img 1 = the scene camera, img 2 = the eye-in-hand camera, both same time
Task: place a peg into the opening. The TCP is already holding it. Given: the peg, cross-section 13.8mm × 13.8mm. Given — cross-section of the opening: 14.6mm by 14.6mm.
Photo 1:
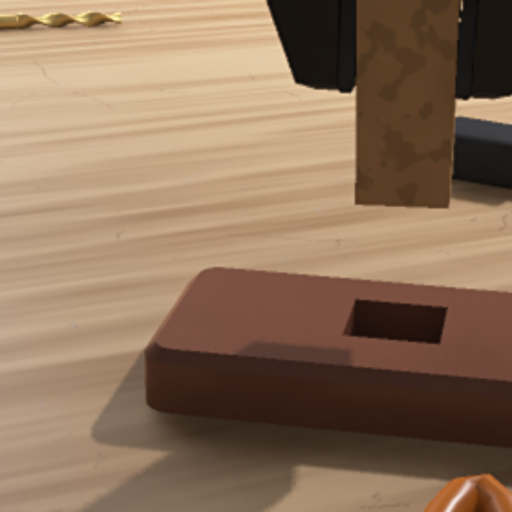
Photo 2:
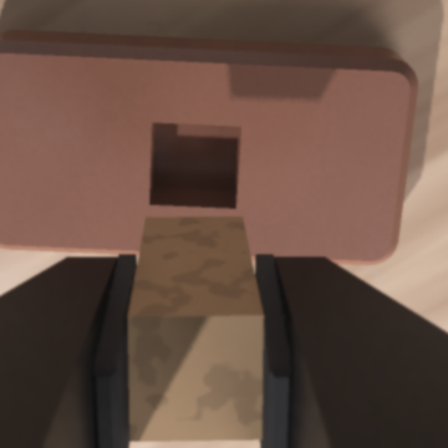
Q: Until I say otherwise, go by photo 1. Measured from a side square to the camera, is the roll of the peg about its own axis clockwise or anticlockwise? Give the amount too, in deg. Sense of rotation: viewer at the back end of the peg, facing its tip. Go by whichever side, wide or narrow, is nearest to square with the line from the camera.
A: clockwise, 3°

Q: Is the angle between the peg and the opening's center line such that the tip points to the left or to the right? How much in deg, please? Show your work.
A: Tip at [404, 186]
20 mm back along its center line: [408, 57]
If it were straight, that would be at [413, 52]
The difference has a component of 3.8 px to the left
At about 6.97 px/mm, that's 3.8 / 6.97 = 0.5 mm
Its back end leans asin(0.5 / 20) = 1° that way, so its tip points to the right
Answer: right, 1°

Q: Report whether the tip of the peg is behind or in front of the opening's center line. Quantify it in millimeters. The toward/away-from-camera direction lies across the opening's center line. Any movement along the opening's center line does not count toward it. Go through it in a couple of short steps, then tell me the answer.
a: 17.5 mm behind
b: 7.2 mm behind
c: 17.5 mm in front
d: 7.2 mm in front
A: Photo 1: tip at [404, 186], opening at [396, 321]
Photo 2: tip at [194, 263], opening at [194, 166]
Let g be the gap along the axis, d the offset away from photo 1's camera, and s the offset to the right in photo 1
s ≈ 0.1 mm
In photo 1 it looks 20.2 mm out along the axis: 0.92 g + 0.39 d = 20.2
In photo 2 it looks 13.8 mm out along the axis: 0.38 g + 0.92 d + 0.08 s = 13.8
Solving: g = 18.9 mm, d = 7.2 mm
Answer: b

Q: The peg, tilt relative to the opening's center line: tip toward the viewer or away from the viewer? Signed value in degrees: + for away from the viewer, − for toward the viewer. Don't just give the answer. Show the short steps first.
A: If it were straight, the peg would be seen about 72° from end-on
It's seen about 65° from end-on
Its back end leans 72 - 65 = 7° toward the viewer, so its tip points away from the viewer
Answer: 7

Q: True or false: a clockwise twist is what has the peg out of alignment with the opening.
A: False

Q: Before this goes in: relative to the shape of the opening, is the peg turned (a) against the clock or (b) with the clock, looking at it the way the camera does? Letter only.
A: a
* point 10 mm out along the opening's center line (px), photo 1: [400, 259]
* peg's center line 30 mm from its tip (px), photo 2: [195, 370]
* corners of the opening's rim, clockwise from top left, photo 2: [151, 122], [241, 126], [236, 209], [149, 205]
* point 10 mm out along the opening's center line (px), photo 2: [193, 191]
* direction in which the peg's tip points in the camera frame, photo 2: [-0.02, -0.15, 0.99]
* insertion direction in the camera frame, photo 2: [0.00, -0.27, 0.96]
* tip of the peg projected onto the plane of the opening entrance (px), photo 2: [196, 206]
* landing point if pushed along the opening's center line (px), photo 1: [397, 303]
